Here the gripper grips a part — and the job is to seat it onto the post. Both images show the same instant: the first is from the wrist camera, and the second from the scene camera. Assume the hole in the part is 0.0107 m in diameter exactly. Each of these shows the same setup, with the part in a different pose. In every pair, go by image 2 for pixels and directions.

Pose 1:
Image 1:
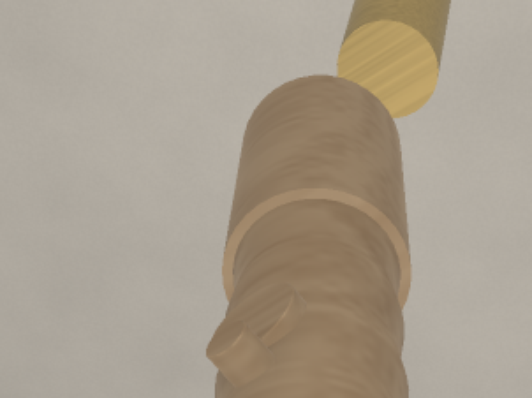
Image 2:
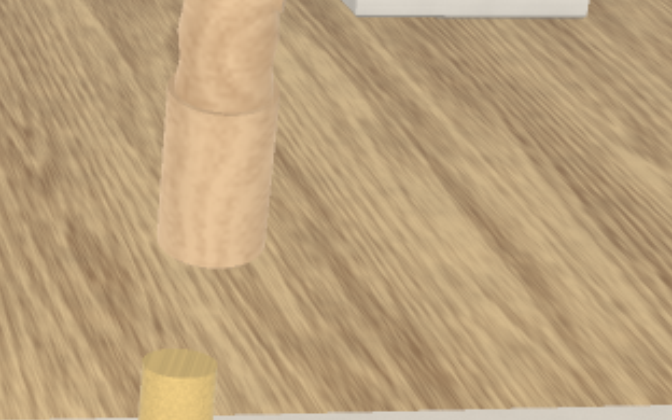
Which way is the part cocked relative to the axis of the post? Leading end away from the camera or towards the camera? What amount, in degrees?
away, 10°
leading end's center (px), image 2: (210, 241)
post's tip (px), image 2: (180, 363)

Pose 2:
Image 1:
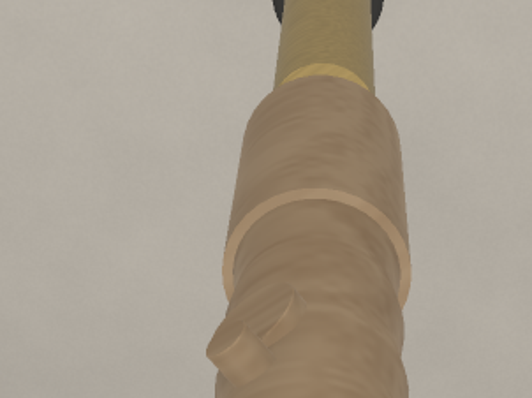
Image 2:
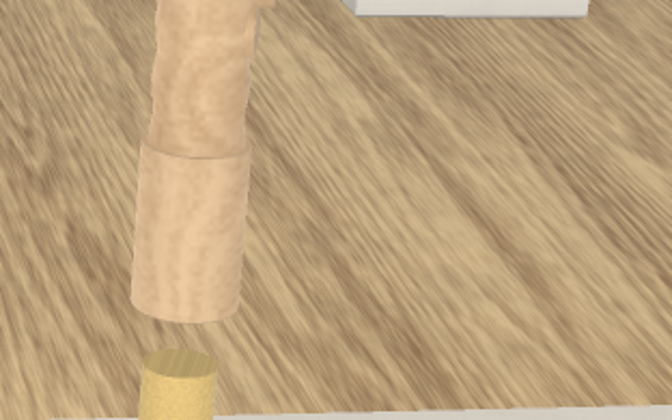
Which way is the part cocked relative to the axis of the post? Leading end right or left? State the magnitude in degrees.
0°
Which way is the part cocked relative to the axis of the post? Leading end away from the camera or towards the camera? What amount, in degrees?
0°
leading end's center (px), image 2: (184, 304)
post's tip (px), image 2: (180, 363)

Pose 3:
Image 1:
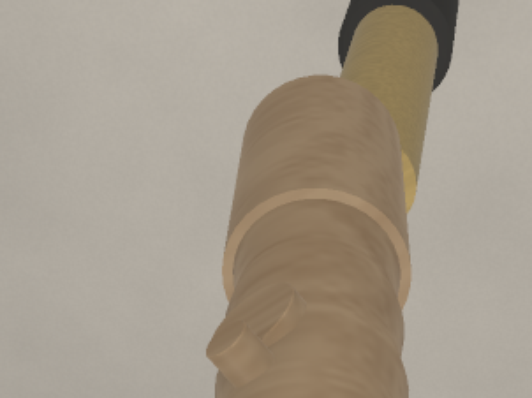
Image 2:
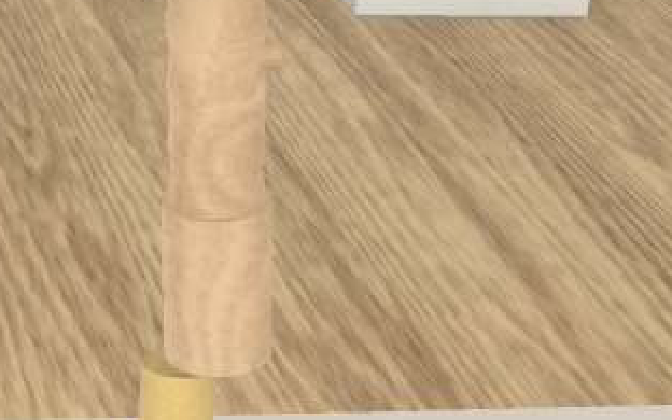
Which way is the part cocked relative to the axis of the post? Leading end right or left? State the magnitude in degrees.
right, 4°
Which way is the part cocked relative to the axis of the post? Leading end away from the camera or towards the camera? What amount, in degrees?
away, 5°
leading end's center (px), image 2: (217, 354)
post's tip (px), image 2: (180, 363)

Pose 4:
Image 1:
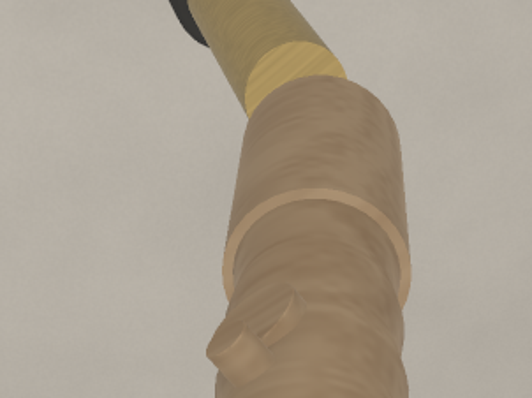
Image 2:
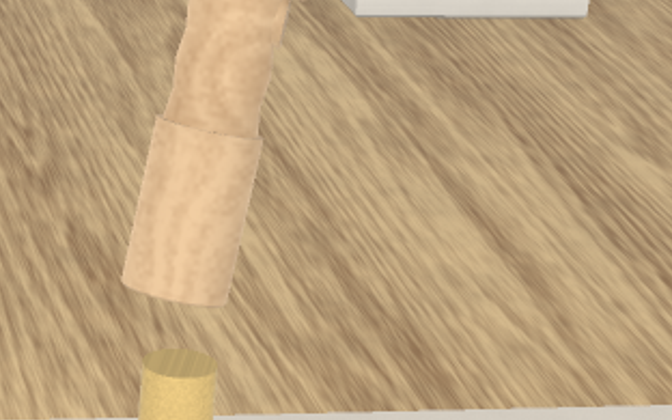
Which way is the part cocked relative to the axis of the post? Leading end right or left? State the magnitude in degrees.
left, 8°
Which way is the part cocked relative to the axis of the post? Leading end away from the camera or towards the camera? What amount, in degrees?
towards, 12°
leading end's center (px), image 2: (173, 293)
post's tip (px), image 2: (180, 363)

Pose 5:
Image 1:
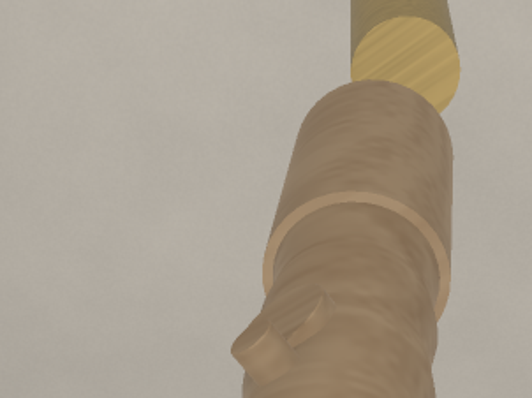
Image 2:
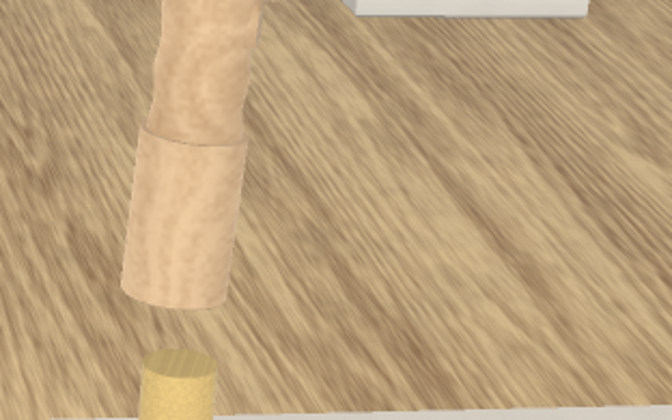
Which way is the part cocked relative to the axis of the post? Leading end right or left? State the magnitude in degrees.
left, 3°
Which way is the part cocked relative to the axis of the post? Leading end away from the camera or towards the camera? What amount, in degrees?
towards, 3°
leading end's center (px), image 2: (173, 293)
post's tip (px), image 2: (180, 363)

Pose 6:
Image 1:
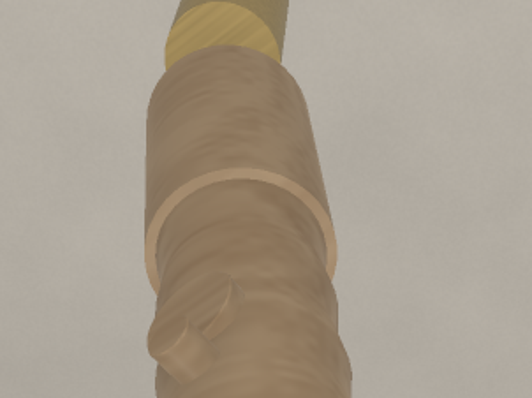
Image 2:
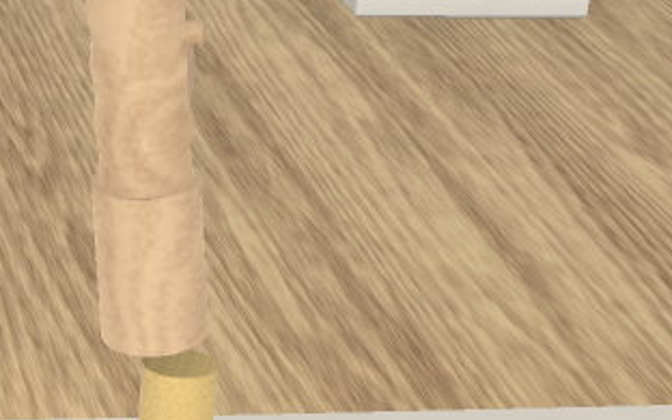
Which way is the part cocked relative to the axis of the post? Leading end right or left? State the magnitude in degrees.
right, 7°
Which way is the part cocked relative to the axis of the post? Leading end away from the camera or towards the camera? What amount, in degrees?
away, 3°
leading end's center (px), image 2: (154, 334)
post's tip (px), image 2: (180, 363)
